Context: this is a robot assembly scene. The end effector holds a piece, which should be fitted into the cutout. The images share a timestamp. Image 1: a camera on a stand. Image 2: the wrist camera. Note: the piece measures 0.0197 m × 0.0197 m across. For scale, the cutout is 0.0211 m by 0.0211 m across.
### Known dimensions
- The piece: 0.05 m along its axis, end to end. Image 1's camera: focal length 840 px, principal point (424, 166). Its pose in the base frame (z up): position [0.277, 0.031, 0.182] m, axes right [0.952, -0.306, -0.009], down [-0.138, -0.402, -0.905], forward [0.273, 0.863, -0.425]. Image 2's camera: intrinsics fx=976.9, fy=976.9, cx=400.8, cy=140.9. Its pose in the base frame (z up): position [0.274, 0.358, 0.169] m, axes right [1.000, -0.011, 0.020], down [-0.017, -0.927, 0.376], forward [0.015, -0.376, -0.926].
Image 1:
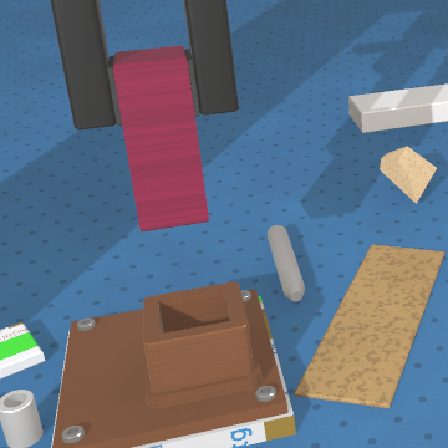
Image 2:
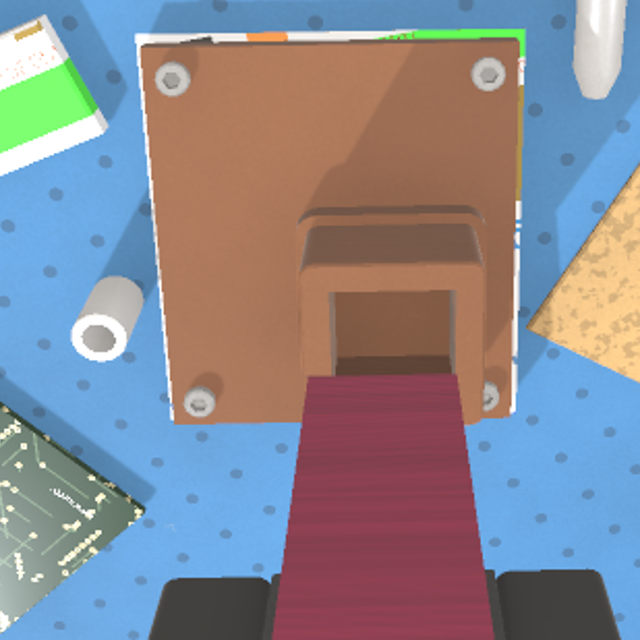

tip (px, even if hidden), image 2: (383, 436)
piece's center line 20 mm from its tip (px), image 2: (384, 536)
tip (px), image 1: (174, 215)
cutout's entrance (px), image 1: (193, 310)
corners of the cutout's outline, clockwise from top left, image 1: (158, 301), (224, 289), (231, 320), (159, 333)
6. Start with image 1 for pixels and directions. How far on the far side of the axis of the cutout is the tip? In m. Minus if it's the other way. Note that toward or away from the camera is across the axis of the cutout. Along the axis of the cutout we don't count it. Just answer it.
0.0041
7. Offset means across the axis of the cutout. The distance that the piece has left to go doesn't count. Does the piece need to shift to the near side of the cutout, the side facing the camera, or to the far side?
near
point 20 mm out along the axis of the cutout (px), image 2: (394, 415)
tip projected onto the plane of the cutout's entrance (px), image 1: (188, 305)
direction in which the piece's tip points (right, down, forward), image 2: [-0.02, -0.29, 0.96]
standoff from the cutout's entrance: 0.0314 m
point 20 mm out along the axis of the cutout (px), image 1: (185, 253)
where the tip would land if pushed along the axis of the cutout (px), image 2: (383, 326)
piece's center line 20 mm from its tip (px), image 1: (164, 153)
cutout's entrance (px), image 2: (393, 348)
